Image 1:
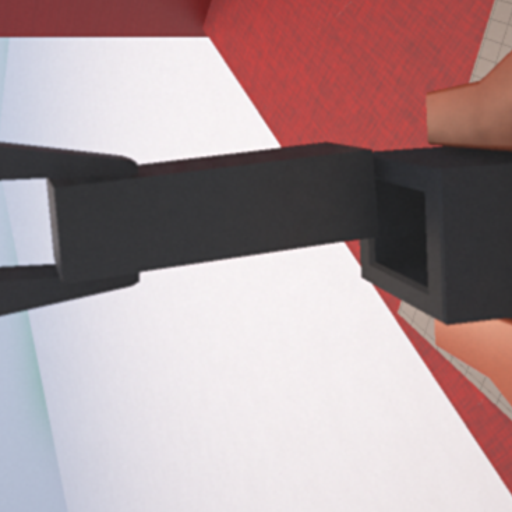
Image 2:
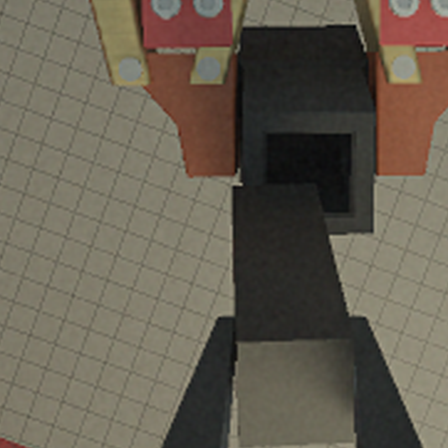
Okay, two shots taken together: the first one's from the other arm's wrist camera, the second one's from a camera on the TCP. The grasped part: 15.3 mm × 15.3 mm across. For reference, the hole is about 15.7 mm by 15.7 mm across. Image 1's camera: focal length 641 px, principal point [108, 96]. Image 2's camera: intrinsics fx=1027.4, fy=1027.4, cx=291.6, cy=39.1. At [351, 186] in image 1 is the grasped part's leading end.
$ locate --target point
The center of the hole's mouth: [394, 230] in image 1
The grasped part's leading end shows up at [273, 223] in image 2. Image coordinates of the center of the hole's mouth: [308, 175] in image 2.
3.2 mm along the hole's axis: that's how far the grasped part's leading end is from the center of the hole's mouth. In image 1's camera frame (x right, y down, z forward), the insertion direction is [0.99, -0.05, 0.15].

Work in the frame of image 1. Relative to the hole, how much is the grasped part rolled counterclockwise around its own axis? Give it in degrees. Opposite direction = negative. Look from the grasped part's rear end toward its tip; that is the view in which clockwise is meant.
0
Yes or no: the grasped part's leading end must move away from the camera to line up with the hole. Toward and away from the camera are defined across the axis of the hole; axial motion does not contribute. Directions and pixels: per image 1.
no
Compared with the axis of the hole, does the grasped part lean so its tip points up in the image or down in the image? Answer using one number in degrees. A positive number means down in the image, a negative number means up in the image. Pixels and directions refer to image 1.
-3
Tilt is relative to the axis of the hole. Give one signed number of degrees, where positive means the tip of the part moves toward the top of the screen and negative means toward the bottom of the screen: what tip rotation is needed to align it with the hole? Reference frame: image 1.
-3
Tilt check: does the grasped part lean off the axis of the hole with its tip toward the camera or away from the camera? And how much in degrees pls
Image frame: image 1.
away, 1 degree
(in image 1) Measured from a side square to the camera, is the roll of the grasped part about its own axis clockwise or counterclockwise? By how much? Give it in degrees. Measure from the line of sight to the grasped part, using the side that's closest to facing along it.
clockwise, 13 degrees
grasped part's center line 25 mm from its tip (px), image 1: [222, 203]
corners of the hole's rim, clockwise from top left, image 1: [368, 178], [422, 192], [425, 289], [371, 262]
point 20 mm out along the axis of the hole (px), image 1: [285, 240]
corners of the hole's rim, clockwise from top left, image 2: [266, 135], [351, 134], [350, 213], [266, 214]
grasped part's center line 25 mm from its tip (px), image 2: [282, 287]
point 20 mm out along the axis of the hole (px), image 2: [314, 221]
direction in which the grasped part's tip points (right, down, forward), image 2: [-0.07, -0.23, 0.97]
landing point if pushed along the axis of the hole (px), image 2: [273, 216]
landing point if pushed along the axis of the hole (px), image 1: [367, 185]
